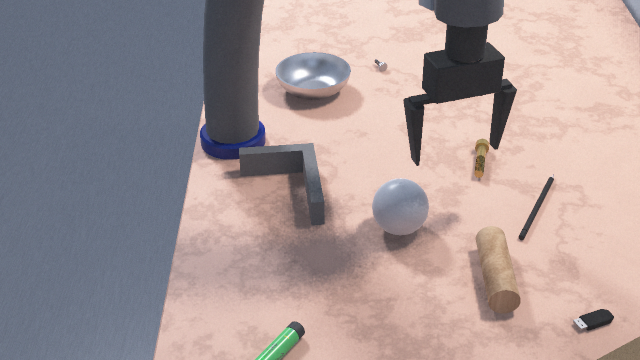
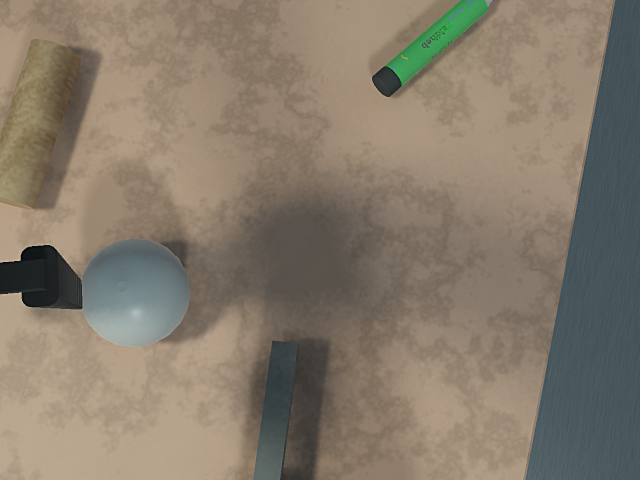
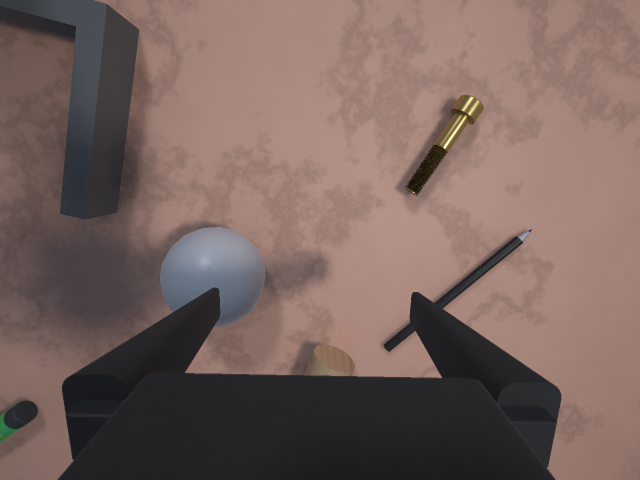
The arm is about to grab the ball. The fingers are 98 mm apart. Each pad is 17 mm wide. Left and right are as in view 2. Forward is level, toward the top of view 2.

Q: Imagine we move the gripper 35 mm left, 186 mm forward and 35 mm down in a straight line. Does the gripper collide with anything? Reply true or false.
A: false
